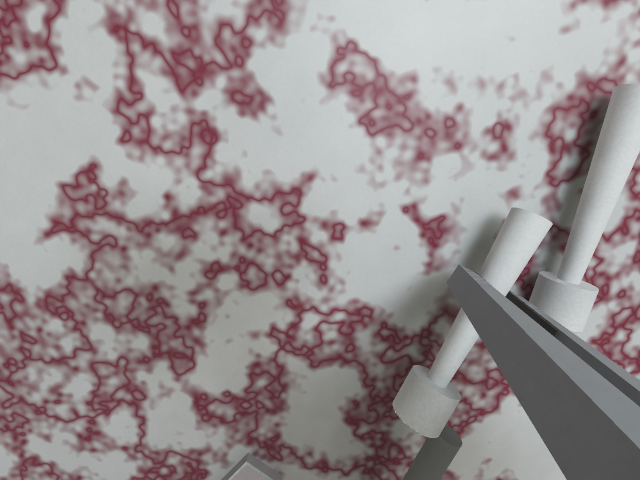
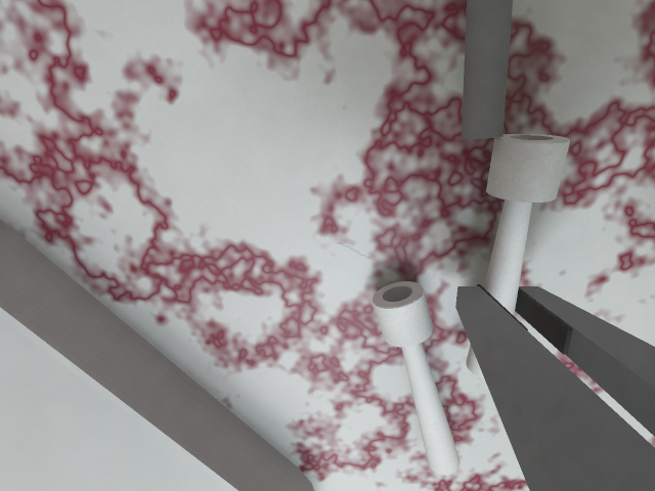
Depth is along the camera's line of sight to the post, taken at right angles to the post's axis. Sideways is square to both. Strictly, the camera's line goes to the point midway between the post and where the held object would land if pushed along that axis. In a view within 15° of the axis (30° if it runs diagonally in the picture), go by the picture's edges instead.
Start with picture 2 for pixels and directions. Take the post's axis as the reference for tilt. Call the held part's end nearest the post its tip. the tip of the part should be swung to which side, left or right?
left
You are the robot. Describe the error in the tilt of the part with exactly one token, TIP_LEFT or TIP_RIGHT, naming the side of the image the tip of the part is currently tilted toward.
TIP_RIGHT
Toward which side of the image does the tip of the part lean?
Right
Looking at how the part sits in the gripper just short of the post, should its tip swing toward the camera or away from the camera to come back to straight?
Its tip should swing 3° away from the camera.
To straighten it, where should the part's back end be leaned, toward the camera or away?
It should be leaned toward the camera.
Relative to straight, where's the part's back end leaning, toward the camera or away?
It's leaning away from the camera.
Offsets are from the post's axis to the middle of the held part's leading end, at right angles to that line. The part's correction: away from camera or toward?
Toward the camera.
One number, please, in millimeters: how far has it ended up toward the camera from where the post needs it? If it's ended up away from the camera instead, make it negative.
-6.0 mm
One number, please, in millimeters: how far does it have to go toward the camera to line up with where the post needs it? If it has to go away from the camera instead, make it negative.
+6.0 mm
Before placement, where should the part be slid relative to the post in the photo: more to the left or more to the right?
It should be slid more to the left.
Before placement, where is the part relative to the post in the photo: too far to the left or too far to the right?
It's too far to the right.
